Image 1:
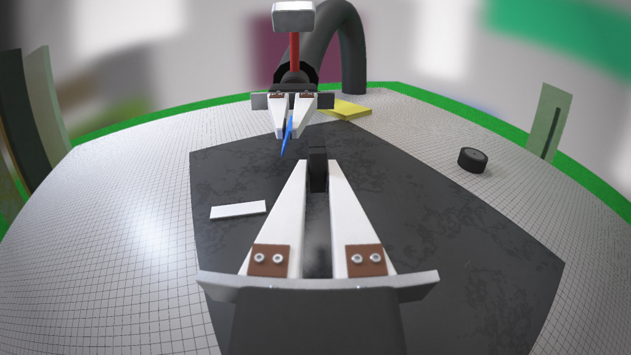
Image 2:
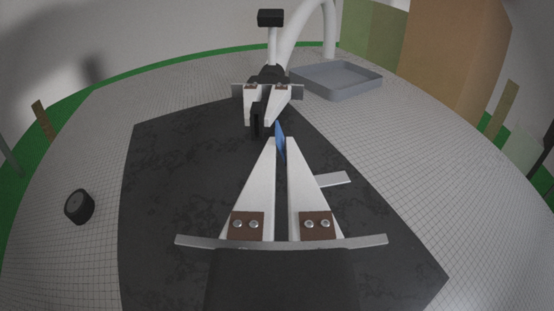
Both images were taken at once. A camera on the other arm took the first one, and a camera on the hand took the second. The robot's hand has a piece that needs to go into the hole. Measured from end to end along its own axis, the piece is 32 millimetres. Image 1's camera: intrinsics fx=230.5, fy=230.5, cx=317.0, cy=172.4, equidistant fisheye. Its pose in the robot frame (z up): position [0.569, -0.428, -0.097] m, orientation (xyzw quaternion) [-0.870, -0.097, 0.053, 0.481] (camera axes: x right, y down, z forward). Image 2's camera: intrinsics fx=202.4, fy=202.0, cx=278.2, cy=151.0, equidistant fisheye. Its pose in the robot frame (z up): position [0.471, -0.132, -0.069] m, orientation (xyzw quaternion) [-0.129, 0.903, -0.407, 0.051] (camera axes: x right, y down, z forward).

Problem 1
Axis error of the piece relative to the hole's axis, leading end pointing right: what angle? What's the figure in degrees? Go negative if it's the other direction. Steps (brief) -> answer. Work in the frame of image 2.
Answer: Leading end at [280, 131]
30 mm back along its center line: [281, 151]
If it were straight, that would be at [281, 151]
The difference has a component of 0.2 px left
At about 1.31 px/mm, that's 0.2 / 1.31 = 0.2 mm
Its rear end leans asin(0.2 / 30) = 0° that way
=> 0

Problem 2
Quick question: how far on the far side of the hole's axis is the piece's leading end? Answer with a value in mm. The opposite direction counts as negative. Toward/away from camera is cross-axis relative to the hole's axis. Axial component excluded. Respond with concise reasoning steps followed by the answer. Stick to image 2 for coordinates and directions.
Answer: Image 2: leading end at [280, 131], hole at [256, 126]
Image 1: leading end at [285, 144], hole at [316, 156]
Let g be the gap along the axis, d the offset away from image 2's camera, and s the offset to the right in image 2
s ≈ 22.7 mm
In image 2 it looks 0.6 mm out along the axis: 0.5 g + 0.86 d - 0.1 s = 0.6
In image 1 it looks 12.2 mm out along the axis: 0.55 g - 0.84 d + 0.02 s = 12.2
Solving: g = 14.0 mm, d = -4.8 mm
=> -4.8

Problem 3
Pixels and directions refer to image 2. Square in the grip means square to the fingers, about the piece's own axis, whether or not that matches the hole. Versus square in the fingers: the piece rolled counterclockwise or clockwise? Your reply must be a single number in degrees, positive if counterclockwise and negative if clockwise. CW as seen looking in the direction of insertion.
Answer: 18

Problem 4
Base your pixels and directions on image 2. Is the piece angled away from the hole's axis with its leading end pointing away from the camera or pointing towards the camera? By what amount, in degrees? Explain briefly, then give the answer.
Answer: If it were straight, the piece would be seen about 31° from end-on
It's seen about 31° from end-on
Its rear end leans 31 - 31 = 0°
=> 0 degrees

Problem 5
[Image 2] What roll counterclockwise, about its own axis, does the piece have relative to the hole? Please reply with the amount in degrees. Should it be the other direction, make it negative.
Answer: 19

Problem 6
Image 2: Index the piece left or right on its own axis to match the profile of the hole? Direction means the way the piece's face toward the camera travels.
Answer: right

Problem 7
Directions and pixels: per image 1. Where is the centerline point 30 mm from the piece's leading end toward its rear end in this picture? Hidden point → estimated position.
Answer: [287, 127]

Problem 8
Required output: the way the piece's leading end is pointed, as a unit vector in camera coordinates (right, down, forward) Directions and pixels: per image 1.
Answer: [0.06, 0.59, -0.80]

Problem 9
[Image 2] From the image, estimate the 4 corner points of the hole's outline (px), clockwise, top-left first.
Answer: [253, 114], [258, 114], [259, 138], [254, 137]

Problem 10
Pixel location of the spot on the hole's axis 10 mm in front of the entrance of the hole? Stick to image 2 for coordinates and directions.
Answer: [255, 131]

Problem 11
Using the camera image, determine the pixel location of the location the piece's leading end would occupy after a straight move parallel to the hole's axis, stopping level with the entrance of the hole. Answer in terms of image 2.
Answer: [280, 123]

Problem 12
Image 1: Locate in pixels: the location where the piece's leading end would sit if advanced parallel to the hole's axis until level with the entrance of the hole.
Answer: [285, 153]
